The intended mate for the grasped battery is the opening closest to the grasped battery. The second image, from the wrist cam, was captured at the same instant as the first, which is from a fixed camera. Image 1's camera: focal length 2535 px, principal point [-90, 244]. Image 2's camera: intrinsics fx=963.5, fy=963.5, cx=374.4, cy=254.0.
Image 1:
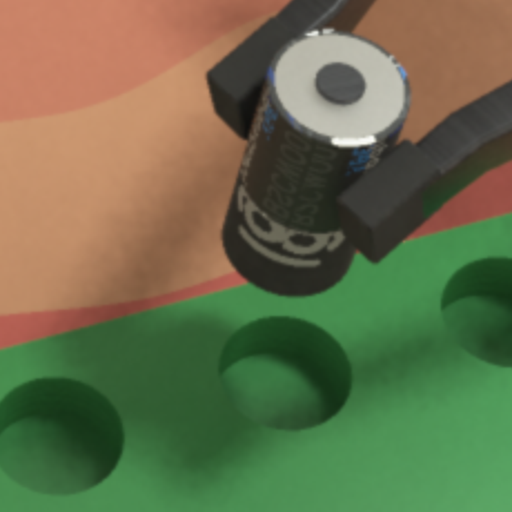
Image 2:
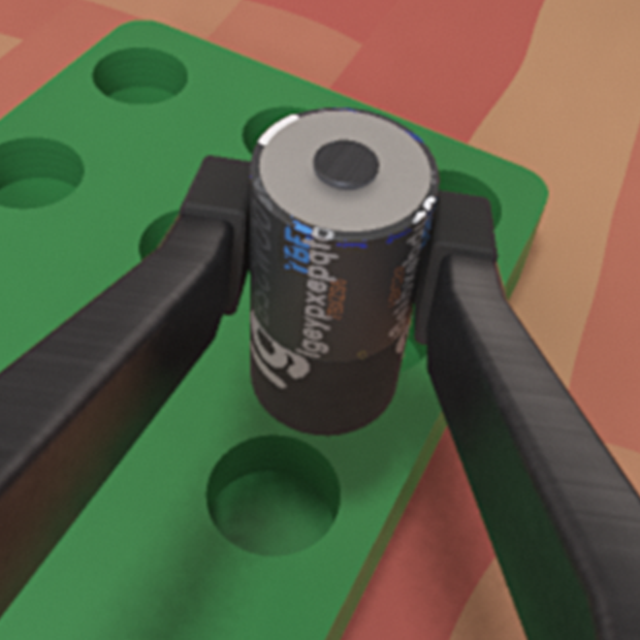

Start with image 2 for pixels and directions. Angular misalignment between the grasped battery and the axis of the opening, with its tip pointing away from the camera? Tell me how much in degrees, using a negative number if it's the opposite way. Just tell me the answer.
2

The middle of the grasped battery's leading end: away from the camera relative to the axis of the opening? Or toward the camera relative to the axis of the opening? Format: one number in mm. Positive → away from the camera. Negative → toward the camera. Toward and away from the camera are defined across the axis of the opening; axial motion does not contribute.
1.1

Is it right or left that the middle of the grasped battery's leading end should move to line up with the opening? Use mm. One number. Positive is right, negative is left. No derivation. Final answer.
-6.4

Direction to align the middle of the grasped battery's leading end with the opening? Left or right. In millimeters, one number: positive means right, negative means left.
-6.4

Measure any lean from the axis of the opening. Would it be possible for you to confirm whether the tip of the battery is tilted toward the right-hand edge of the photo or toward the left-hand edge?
It is tilted toward the right-hand edge.

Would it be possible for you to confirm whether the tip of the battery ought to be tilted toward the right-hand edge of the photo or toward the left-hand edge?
It ought to be tilted toward the left-hand edge.
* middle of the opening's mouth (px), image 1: [285, 372]
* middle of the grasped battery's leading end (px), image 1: [287, 242]
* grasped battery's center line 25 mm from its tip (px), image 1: [312, 167]
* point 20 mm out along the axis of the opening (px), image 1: [298, 321]
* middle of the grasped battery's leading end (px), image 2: [324, 372]
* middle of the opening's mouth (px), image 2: [274, 492]
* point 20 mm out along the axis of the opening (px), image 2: [279, 440]
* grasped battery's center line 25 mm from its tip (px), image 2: [333, 282]
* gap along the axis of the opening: 42.0 mm
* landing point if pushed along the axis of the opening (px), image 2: [305, 491]
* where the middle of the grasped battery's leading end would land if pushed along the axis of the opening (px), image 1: [260, 354]
